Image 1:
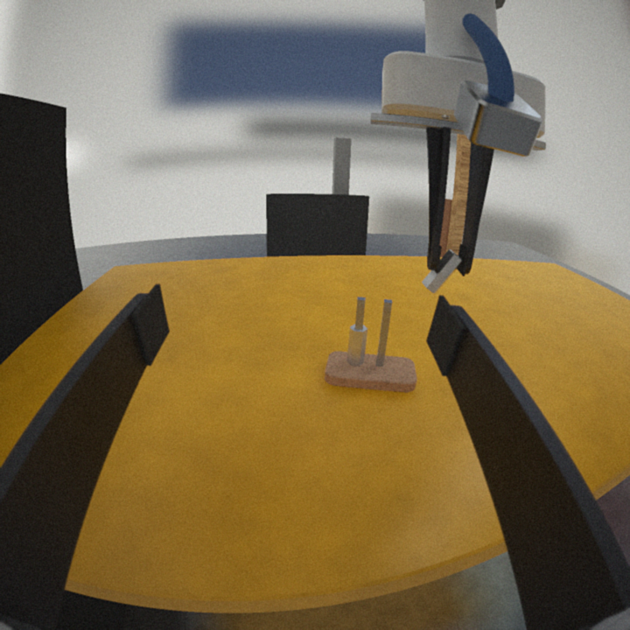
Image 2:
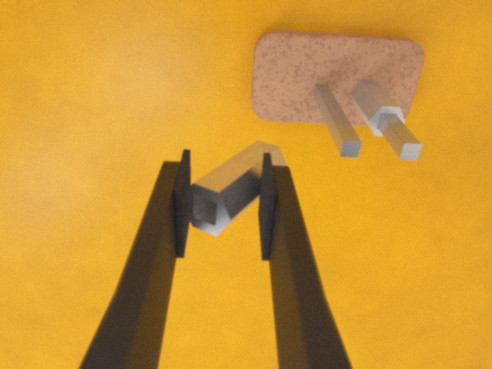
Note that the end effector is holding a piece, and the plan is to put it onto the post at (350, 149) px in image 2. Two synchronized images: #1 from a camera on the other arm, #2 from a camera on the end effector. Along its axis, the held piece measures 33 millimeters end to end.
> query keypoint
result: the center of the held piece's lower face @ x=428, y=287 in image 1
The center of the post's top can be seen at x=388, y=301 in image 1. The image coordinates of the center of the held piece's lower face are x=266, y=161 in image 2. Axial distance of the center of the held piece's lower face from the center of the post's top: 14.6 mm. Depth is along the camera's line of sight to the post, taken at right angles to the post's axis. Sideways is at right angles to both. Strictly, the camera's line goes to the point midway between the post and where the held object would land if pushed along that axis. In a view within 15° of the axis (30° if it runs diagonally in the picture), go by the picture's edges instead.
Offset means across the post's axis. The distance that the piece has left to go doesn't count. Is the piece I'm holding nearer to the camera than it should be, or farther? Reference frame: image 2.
It's nearer than it should be.

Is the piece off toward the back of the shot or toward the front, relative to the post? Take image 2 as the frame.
Toward the front

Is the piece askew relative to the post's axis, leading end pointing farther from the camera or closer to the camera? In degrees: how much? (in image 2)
farther, 17 degrees

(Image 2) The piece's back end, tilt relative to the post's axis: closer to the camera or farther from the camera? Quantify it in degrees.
closer, 17 degrees

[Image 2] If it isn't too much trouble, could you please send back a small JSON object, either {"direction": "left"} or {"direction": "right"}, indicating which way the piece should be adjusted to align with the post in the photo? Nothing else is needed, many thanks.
{"direction": "right"}

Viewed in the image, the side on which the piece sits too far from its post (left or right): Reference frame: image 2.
Left

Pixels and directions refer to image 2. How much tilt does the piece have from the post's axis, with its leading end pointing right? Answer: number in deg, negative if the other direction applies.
+27

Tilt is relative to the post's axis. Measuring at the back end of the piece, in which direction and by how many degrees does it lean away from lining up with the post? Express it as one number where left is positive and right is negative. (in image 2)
+27°
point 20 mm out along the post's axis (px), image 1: x=390, y=276
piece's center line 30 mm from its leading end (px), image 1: x=453, y=258
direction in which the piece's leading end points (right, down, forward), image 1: [-0.52, 0.71, 0.47]
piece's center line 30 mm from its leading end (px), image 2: x=211, y=204
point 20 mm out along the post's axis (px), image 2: x=366, y=180
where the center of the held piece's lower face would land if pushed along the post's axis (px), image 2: x=263, y=140
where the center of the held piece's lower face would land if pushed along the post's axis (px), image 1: x=425, y=305
